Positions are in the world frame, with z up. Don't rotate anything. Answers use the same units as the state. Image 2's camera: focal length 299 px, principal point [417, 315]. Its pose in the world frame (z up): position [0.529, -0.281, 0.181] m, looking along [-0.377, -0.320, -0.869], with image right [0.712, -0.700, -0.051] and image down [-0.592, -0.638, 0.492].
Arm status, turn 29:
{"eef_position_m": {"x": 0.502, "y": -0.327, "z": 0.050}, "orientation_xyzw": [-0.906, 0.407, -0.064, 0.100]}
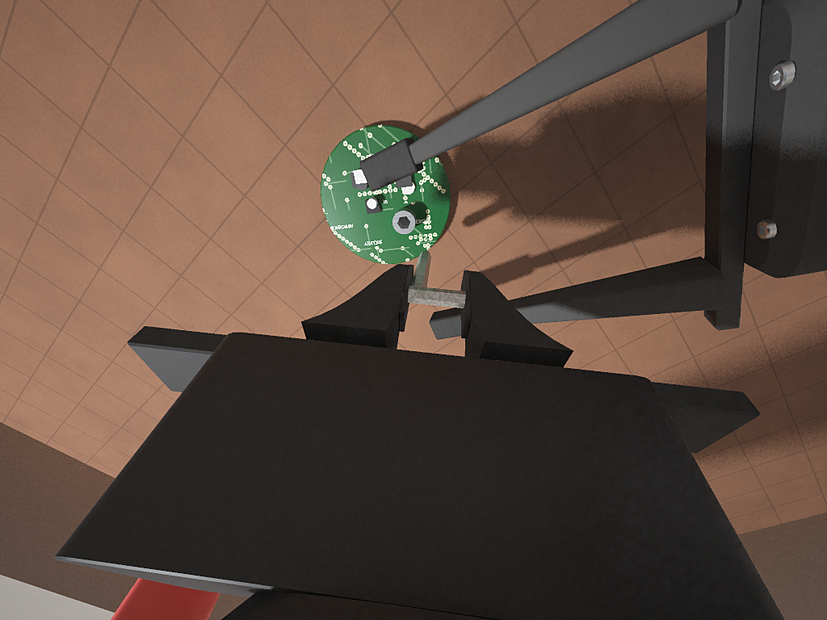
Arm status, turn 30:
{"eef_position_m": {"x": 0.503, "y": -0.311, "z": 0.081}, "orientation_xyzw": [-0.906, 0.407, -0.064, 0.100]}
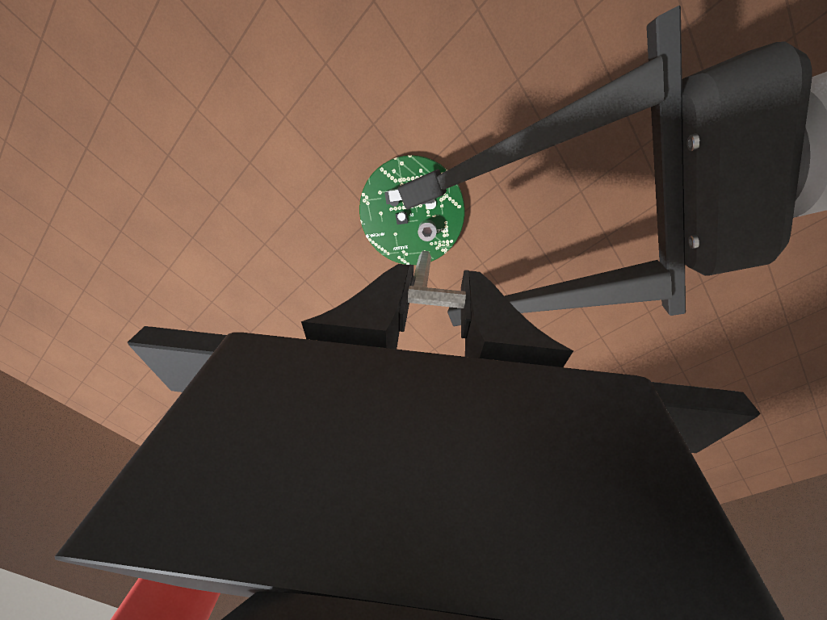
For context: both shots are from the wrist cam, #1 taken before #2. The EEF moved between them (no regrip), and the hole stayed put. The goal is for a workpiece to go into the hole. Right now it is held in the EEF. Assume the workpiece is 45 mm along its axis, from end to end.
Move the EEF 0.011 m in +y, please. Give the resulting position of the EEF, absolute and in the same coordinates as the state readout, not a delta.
{"x": 0.503, "y": -0.300, "z": 0.081}
